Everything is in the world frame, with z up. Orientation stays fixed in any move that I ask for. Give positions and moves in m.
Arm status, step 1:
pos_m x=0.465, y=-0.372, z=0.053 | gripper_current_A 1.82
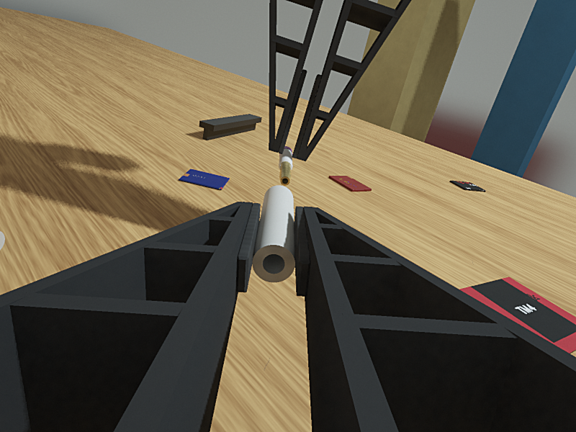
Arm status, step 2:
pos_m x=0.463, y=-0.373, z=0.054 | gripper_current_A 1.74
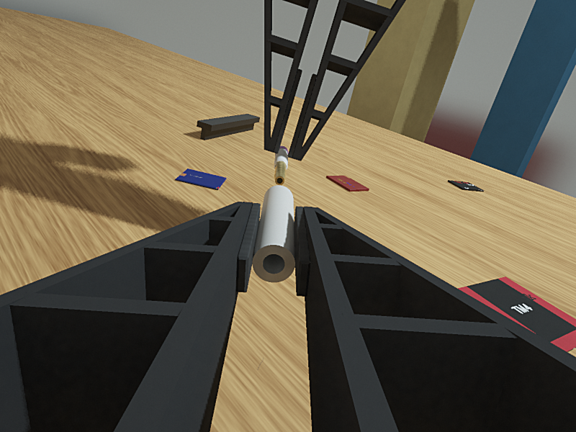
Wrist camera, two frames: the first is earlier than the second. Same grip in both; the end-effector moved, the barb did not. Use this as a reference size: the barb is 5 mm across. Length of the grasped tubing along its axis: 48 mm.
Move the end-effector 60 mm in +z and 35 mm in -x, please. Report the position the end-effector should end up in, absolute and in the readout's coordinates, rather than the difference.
x=0.428, y=-0.373, z=0.114
